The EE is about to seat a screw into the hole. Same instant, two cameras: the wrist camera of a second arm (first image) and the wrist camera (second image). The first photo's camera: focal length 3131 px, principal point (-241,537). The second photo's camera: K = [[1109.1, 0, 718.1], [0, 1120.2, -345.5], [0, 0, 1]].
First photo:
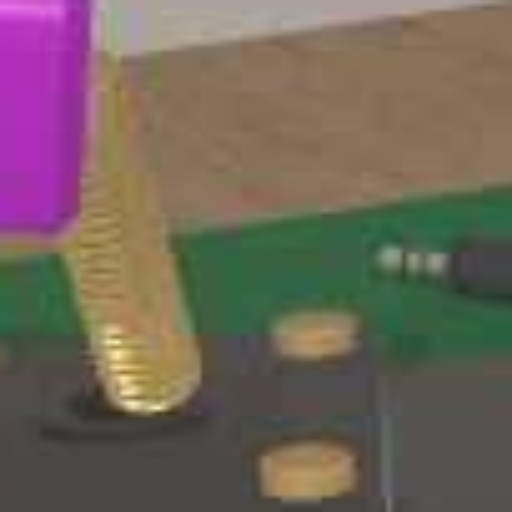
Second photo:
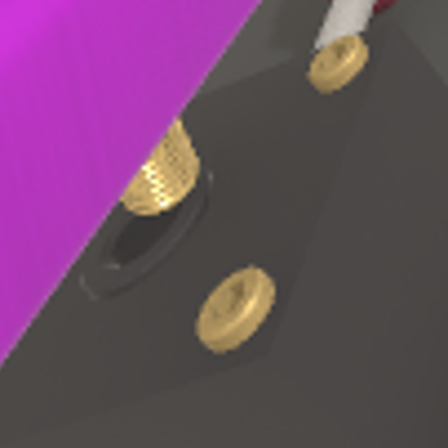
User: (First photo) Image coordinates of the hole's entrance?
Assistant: (123,400)
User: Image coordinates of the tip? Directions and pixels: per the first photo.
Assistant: (154,381)
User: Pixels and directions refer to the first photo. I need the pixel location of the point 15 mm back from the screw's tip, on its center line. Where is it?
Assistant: (111,234)
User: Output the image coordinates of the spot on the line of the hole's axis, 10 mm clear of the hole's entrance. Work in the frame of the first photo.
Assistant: (114,278)
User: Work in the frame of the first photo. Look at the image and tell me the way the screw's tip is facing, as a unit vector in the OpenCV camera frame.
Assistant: [0.30, 0.70, 0.64]
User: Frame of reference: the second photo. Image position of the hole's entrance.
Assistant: (143,223)
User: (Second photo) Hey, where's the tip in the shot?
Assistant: (161,181)
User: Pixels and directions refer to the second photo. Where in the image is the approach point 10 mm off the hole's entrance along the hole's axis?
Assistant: (83,164)
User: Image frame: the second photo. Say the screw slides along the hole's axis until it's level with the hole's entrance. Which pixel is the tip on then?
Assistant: (174,194)
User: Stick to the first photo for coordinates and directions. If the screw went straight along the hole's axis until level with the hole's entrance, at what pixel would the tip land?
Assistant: (156,408)
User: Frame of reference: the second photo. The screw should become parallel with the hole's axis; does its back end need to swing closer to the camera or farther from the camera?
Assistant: farther
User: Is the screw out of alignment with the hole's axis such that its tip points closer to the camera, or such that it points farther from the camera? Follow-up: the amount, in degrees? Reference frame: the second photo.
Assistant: 24.1 degrees farther
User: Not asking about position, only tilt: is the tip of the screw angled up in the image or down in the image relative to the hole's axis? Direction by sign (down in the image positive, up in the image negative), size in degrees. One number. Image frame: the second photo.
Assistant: 9.3
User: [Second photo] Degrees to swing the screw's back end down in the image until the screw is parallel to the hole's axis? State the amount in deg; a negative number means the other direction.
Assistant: 9.3
